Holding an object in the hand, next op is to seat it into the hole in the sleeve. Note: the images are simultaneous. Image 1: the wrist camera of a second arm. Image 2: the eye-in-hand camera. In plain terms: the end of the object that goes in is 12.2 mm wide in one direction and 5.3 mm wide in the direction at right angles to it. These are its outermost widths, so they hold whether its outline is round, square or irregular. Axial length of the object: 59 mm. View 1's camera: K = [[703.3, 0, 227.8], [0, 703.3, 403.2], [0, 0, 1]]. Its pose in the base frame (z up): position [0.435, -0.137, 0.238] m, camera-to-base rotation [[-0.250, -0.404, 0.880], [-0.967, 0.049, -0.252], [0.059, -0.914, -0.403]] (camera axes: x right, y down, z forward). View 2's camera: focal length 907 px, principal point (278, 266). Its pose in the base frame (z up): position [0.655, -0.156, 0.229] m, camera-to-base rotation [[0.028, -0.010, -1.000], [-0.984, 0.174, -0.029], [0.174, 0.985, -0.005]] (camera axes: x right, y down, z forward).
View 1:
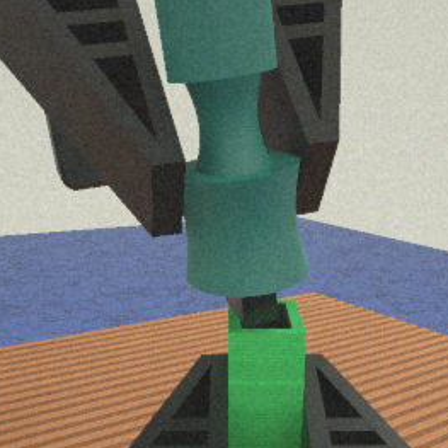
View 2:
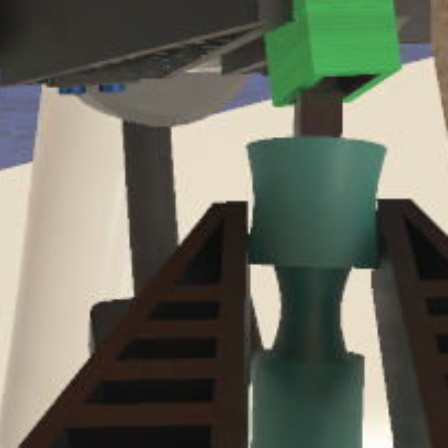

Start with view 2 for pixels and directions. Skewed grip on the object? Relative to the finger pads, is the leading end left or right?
Right
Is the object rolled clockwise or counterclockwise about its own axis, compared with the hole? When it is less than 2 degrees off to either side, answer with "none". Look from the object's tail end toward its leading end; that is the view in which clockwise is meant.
Counterclockwise
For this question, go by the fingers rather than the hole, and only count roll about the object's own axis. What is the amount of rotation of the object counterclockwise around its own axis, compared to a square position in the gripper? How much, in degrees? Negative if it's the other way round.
-2
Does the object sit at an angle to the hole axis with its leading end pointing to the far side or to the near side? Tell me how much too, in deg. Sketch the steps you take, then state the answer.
If it were straight, the object would be seen about 79° from end-on
It's seen about 80° from end-on
Its tail end leans 80 - 79 = 1° to the far side, so its leading end points to the near side
Answer: 1 degree to the near side
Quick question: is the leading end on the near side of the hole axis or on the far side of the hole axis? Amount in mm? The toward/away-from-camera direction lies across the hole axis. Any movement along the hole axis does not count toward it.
0.1 mm to the far side
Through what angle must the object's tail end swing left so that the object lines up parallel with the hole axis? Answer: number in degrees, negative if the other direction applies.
-9
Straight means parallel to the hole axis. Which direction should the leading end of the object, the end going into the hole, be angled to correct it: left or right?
left
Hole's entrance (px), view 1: (264, 314)
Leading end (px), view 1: (251, 311)
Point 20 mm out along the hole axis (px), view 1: (267, 182)
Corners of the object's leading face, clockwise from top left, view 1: (228, 303), (257, 297), (278, 320), (245, 327)
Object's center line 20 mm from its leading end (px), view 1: (235, 181)
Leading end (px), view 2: (317, 97)
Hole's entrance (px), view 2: (333, 89)
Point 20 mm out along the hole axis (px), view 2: (351, 240)
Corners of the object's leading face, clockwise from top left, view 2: (301, 88), (342, 89), (331, 105), (295, 103)
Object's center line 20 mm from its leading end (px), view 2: (312, 249)
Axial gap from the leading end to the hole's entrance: 0.7 mm
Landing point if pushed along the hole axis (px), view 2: (317, 91)
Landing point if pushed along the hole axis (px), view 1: (251, 316)
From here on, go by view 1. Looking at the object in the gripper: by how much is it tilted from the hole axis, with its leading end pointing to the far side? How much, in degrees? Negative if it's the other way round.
5
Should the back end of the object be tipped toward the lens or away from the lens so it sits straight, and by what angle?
Away from the lens, 5°
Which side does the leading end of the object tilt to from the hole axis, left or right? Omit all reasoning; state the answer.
Right
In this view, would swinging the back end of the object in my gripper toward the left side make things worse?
Yes
